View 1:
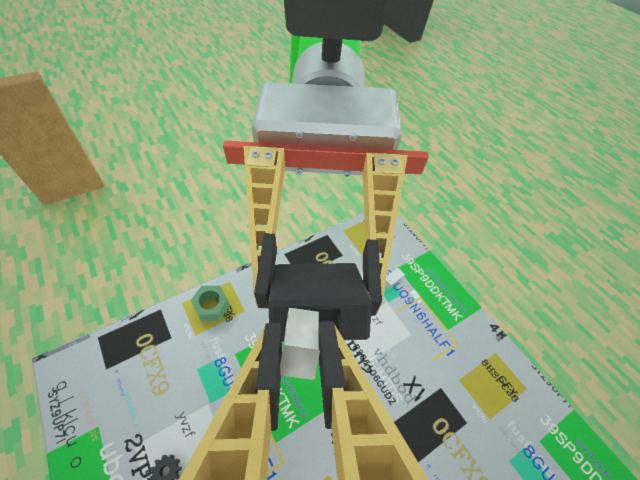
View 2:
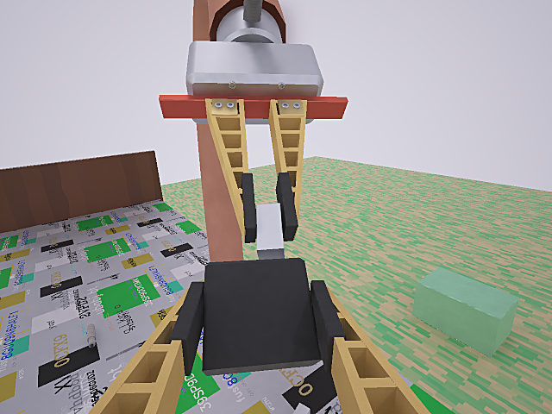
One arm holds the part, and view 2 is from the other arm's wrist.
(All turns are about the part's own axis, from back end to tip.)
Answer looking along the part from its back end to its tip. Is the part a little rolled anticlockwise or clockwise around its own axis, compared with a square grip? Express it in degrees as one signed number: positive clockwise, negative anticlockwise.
+9
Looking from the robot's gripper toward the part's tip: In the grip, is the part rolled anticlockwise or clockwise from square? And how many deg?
9 degrees clockwise
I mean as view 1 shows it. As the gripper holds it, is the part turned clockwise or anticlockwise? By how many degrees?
9 degrees clockwise
